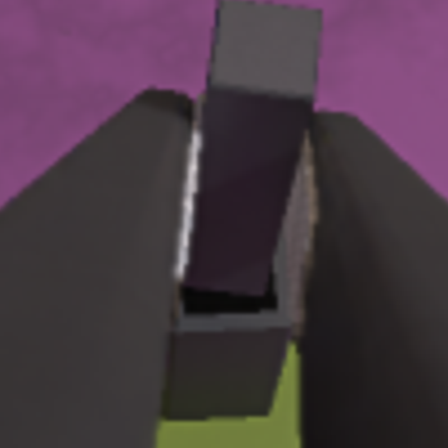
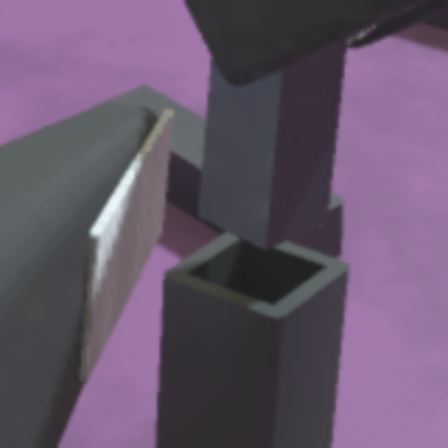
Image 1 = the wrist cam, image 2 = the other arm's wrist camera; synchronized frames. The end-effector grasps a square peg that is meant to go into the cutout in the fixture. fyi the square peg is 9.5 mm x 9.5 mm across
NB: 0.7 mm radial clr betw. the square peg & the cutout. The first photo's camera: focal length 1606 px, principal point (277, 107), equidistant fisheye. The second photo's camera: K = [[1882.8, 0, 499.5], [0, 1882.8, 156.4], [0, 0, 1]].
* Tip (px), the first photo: (225, 253)
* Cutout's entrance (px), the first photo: (227, 270)
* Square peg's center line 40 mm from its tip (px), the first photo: (261, 73)
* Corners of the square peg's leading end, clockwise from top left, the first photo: (187, 210), (270, 221), (263, 297), (178, 287)
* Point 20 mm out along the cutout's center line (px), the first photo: (239, 193)
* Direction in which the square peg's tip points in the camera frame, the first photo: [-0.11, 0.49, 0.87]
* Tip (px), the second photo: (262, 222)
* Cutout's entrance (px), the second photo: (257, 269)
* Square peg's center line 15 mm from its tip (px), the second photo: (275, 90)
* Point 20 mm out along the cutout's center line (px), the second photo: (270, 97)
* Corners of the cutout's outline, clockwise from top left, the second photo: (185, 273), (243, 236), (328, 266), (273, 305)
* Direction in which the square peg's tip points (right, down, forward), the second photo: [-0.14, 0.90, 0.41]
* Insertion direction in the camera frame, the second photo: [-0.12, 0.90, 0.42]
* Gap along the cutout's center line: 6 mm
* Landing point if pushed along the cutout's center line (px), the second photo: (259, 274)
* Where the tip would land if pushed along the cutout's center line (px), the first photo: (221, 276)
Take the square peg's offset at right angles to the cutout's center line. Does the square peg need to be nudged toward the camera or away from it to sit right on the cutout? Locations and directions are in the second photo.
Away from it
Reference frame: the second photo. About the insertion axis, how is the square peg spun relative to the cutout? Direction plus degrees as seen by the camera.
CW 10°
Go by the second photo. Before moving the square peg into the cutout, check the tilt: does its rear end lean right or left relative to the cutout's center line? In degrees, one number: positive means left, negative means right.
-1
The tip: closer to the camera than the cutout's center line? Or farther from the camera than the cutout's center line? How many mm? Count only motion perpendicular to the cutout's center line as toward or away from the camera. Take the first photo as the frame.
Closer, 1 mm
